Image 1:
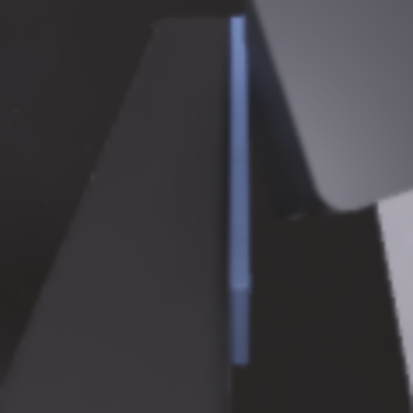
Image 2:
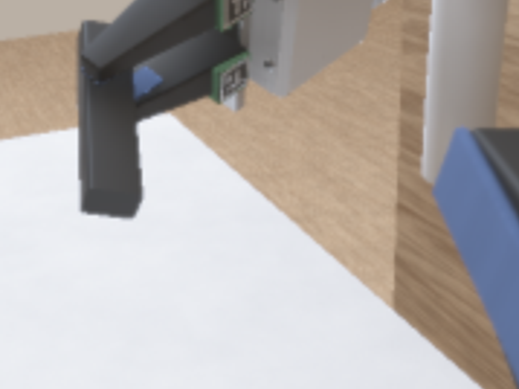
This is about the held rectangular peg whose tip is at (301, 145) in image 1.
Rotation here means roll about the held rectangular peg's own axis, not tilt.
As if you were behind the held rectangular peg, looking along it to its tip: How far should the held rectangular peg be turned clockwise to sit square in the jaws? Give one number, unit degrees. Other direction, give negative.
18
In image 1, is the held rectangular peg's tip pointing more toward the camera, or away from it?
away
